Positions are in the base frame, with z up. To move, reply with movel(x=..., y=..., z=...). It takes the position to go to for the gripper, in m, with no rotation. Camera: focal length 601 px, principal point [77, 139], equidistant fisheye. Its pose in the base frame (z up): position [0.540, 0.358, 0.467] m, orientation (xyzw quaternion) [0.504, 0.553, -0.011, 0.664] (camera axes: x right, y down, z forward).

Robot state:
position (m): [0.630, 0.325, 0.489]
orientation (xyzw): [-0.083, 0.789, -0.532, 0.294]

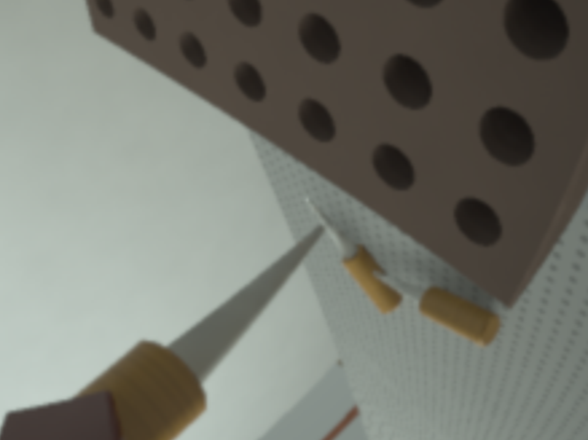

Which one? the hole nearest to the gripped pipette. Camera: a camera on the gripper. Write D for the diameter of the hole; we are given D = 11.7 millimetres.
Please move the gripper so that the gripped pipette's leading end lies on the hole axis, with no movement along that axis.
movel(x=0.630, y=0.325, z=0.489)
